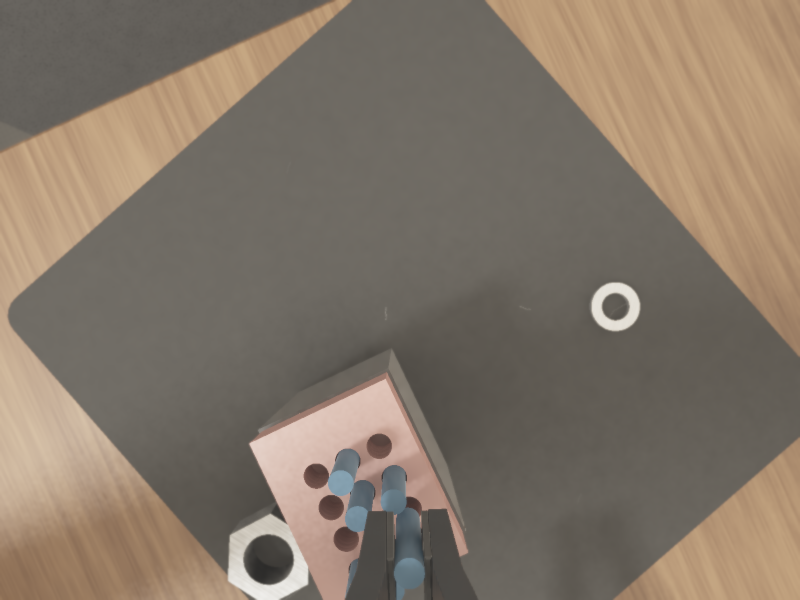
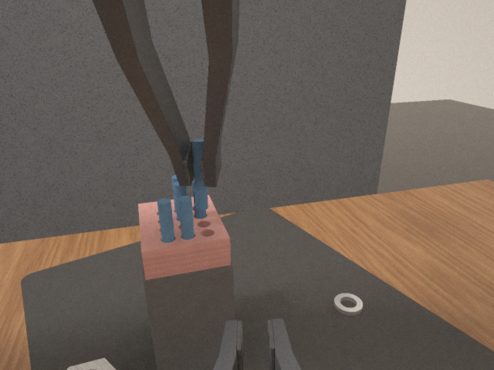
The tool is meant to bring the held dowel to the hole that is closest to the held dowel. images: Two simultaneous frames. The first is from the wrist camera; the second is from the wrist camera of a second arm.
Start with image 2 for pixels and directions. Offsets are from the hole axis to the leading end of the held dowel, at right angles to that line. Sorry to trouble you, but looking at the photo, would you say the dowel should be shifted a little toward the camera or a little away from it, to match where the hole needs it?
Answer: toward
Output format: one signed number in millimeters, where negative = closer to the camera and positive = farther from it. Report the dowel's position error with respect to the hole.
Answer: 0.7
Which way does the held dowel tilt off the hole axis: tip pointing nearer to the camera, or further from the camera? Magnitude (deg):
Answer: nearer, 3°
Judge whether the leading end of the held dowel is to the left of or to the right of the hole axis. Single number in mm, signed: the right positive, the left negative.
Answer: -0.4
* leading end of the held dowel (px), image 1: [407, 519]
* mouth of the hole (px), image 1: [409, 509]
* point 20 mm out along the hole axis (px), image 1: [410, 531]
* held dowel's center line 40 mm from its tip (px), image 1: [409, 569]
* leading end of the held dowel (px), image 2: [202, 207]
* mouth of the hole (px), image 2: [203, 223]
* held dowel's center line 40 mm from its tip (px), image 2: [198, 144]
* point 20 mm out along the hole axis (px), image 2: [202, 195]
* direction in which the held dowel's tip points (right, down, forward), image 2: [0.01, 0.93, 0.37]
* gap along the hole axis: 11.3 mm
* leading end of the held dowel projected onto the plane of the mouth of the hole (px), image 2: [203, 223]
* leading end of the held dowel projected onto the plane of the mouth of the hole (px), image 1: [407, 507]
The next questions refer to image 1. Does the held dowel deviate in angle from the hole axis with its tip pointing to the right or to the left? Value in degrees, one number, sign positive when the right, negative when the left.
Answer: 0
